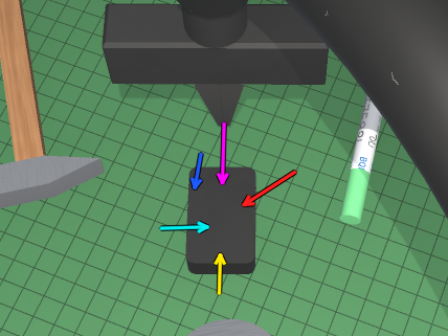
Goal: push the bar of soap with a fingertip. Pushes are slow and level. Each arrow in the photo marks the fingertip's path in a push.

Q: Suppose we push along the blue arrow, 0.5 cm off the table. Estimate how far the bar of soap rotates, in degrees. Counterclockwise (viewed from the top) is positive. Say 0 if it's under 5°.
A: 7

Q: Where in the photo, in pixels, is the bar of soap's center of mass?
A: (221, 220)
